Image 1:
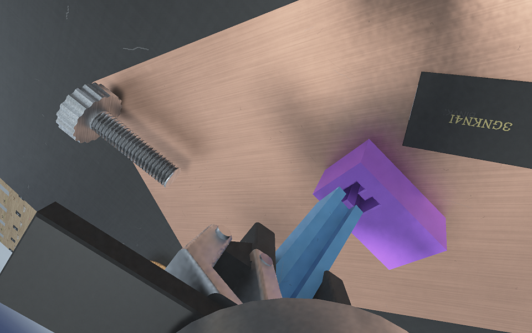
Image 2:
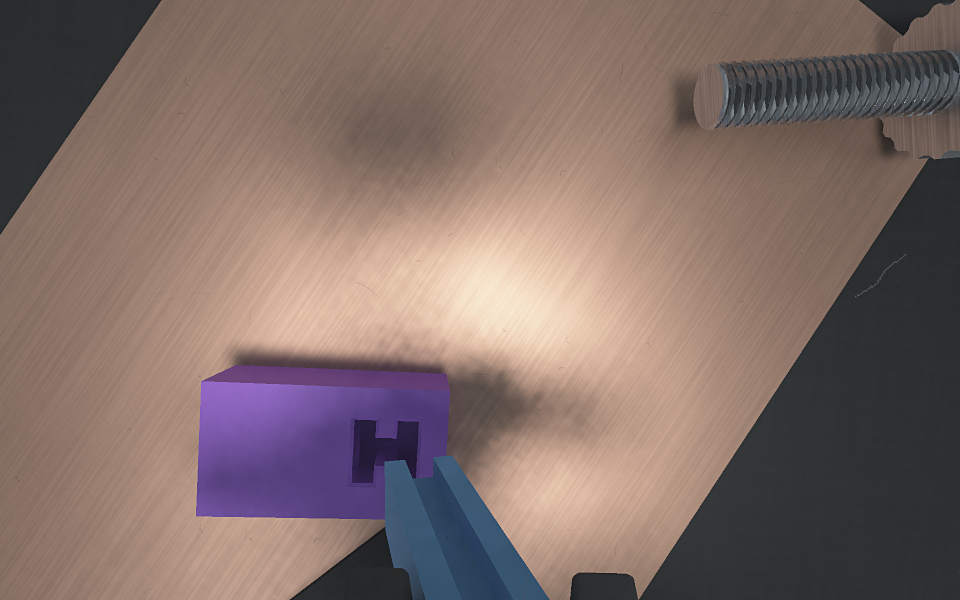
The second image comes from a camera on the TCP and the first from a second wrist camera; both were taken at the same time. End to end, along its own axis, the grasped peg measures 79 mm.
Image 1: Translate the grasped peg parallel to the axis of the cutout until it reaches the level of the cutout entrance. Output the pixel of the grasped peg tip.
(347, 186)
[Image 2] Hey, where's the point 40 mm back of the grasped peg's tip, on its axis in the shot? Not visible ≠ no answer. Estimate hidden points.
(452, 572)
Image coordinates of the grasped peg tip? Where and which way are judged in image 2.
(419, 491)
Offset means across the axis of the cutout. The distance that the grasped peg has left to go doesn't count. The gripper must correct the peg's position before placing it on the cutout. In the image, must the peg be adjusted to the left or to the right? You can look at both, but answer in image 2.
To the left
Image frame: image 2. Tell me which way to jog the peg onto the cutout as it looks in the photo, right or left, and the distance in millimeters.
Left, 10.5 millimeters
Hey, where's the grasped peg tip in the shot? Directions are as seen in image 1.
(339, 206)
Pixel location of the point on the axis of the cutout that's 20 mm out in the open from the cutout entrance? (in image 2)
(379, 478)
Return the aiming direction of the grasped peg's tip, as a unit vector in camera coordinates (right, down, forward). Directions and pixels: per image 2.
[-0.27, -0.05, 0.96]
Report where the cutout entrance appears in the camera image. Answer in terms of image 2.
(385, 453)
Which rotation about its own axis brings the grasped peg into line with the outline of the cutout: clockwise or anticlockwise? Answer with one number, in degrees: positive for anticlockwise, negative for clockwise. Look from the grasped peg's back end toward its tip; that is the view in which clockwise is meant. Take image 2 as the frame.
-4
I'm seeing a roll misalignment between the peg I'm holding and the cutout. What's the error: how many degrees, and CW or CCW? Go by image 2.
4° CCW
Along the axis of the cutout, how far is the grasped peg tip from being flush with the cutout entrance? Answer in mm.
19.5 mm
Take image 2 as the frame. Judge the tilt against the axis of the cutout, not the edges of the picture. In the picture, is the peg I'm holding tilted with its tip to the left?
Yes
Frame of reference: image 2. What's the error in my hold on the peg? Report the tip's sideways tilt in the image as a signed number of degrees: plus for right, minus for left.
-10°
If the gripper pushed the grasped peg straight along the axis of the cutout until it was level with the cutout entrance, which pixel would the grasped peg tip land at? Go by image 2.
(419, 465)
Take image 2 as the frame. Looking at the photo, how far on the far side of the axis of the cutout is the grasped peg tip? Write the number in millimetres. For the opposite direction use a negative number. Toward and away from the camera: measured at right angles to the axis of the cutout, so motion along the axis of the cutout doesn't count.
2.6
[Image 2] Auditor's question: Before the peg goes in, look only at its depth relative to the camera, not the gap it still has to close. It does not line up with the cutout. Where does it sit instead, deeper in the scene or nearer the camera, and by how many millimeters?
Deeper in the scene, 2.6 mm
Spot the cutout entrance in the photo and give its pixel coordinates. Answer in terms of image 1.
(355, 200)
